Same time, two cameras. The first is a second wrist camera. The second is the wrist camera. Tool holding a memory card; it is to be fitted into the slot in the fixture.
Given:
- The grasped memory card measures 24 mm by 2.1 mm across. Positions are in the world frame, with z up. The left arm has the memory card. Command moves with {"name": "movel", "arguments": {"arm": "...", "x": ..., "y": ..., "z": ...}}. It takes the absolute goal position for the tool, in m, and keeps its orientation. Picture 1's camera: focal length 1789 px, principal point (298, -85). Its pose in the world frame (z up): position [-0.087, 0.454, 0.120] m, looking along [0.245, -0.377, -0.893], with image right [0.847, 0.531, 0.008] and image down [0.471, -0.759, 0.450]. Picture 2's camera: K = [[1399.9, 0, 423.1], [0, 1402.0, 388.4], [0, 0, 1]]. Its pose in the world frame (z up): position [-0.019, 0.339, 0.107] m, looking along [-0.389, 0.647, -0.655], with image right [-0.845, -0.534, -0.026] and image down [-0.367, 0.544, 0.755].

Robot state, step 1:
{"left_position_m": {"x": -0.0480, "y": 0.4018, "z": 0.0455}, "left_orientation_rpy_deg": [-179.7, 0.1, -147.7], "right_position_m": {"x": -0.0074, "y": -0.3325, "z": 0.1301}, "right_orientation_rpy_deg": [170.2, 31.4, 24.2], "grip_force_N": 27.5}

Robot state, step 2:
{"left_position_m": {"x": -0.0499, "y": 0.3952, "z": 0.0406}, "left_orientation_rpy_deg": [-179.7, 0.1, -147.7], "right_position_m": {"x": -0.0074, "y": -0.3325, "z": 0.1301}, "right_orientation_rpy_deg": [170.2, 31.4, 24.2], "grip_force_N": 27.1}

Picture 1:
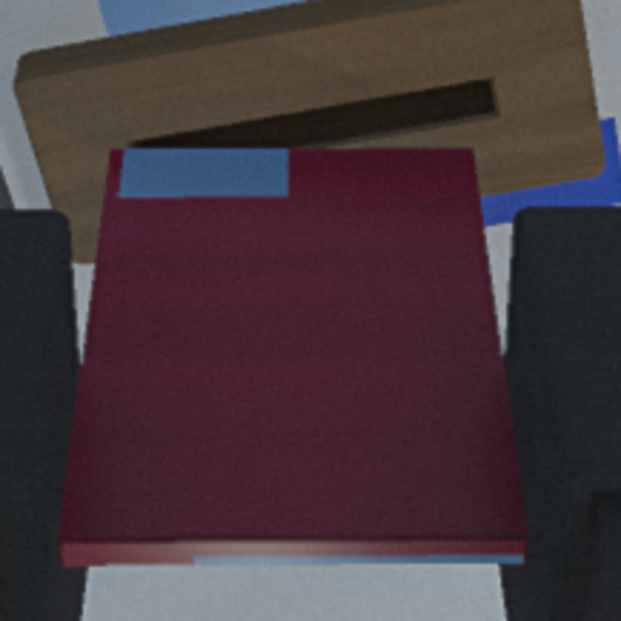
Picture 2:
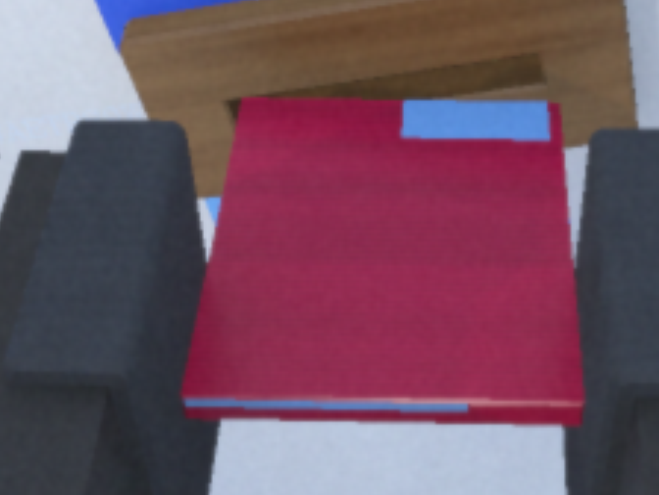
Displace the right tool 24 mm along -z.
{"name": "movel", "arguments": {"arm": "right", "x": -0.0074, "y": -0.3325, "z": 0.1061}}

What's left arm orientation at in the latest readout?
[-179.7, 0.1, -147.7]

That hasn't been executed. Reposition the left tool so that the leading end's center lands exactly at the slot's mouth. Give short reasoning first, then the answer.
Now at {"x": -0.0499, "y": 0.3952, "z": 0.0406}
Move by {"x": 0.0009, "y": 0.0013, "z": -0.0027}
x: -0.0499 + 0.0009 = -0.0490
y: 0.3952 + 0.0013 = 0.3965
z: 0.0406 - 0.0027 = 0.0379
Answer: {"name": "movel", "arguments": {"arm": "left", "x": -0.0490, "y": 0.3965, "z": 0.0379}}

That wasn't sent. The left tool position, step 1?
{"x": -0.0480, "y": 0.4018, "z": 0.0455}
